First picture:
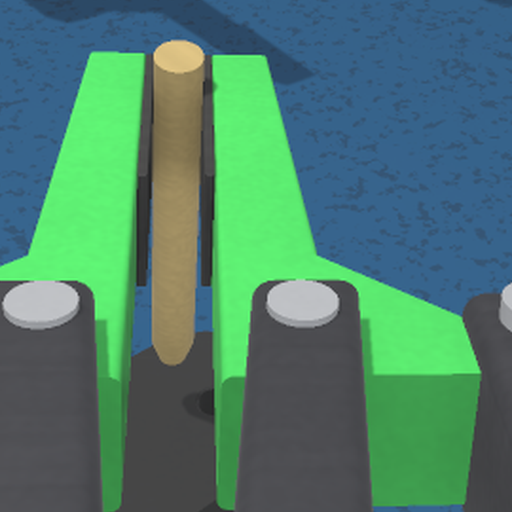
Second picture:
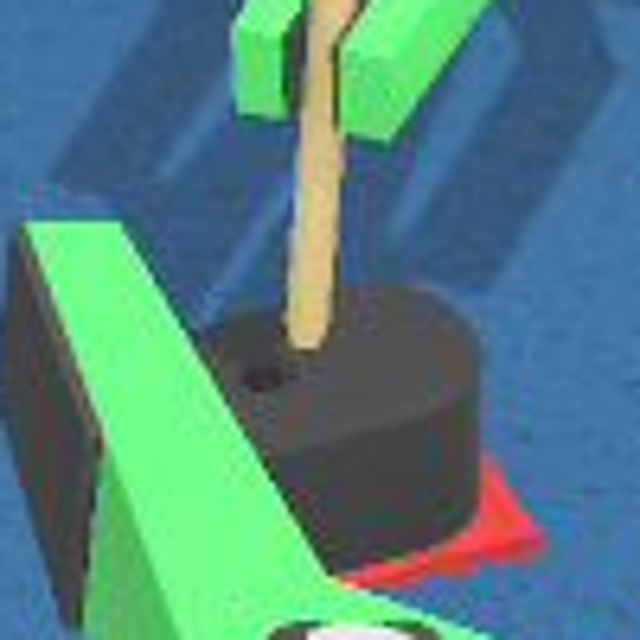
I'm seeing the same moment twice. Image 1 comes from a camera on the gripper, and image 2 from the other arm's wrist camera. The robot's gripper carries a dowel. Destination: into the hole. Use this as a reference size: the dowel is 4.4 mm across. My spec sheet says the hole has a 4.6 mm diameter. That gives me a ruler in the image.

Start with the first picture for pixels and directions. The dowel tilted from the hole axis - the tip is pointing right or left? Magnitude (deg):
0°
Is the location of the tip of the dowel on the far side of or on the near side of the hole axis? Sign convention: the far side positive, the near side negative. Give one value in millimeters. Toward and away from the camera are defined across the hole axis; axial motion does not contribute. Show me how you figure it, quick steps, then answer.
The first picture: tip at (172, 353), hole at (219, 400)
The second picture: tip at (305, 342), hole at (260, 377)
Let g be the gap along the axis, d the offset away from the first picture's camera, and s the offset to the right in the first picture
s ≈ -5.2 mm
In the first picture it looks 4.6 mm out along the axis: 0.77 g + 0.63 d + 0.01 s = 4.6
In the second picture it looks 3.4 mm out along the axis: 0.74 g - 0.6 d + 0.3 s = 3.4
Solving: g = 6.4 mm, d = -0.4 mm
Answer: -0.4
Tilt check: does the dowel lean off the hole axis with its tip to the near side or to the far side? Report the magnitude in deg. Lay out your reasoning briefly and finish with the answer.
If it were straight, the dowel would be seen about 52° from end-on
It's seen about 38° from end-on
Its tail end leans 52 - 38 = 14° to the near side, so its tip points to the far side
Answer: Far side, 14°
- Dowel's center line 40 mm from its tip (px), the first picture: (178, 66)
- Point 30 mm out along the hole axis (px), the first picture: (233, 159)
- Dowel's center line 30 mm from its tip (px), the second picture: (326, 80)
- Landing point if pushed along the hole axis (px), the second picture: (307, 387)
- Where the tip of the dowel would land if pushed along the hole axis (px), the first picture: (170, 401)
